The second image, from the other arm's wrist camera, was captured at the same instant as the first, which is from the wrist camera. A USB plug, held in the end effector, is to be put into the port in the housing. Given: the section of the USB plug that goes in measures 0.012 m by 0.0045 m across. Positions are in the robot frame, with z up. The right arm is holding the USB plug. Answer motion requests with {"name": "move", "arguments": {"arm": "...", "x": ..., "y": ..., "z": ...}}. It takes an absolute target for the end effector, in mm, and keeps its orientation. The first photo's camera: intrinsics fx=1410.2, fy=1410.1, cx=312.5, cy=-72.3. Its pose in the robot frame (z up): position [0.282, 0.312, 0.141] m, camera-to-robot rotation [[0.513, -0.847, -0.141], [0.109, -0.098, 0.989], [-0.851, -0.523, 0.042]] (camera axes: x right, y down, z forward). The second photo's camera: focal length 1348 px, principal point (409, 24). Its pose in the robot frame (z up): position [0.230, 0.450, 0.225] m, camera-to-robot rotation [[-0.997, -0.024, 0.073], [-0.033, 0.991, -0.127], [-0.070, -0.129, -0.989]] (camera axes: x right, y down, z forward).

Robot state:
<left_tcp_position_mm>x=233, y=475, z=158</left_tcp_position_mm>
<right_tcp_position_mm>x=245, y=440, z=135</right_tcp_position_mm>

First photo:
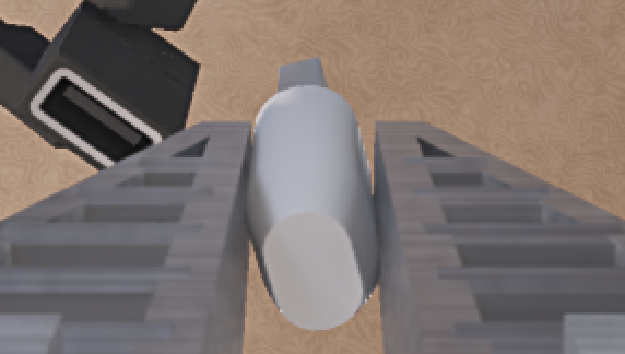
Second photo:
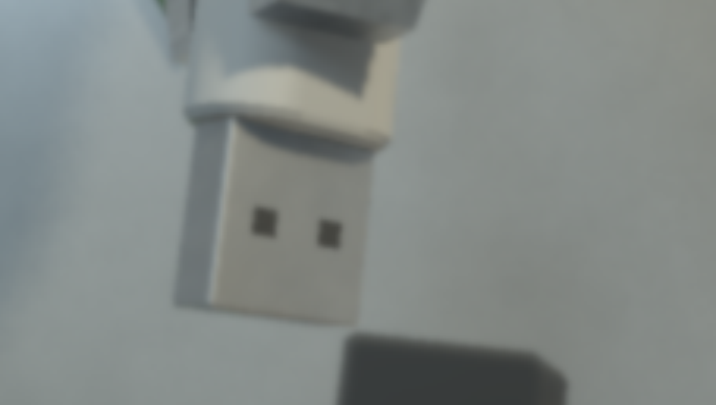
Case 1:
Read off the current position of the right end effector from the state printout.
x=245, y=440, z=135

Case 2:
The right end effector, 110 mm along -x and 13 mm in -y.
{"name": "move", "arguments": {"arm": "right", "x": 135, "y": 427, "z": 135}}
